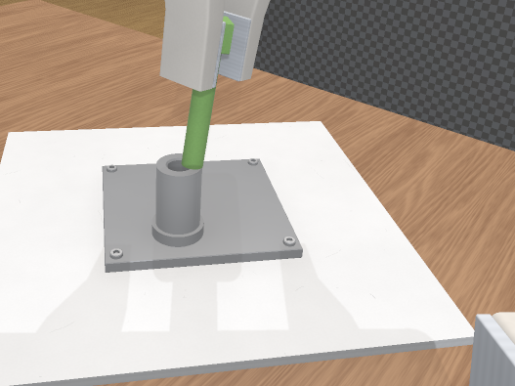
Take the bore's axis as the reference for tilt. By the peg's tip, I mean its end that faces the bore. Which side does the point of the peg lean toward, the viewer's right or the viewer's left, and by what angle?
The viewer's left, 6°
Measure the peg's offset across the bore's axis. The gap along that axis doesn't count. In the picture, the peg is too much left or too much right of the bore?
Too much right
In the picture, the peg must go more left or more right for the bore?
More left
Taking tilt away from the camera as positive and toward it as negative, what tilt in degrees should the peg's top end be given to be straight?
-5°
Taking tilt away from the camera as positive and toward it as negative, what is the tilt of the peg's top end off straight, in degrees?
+5°
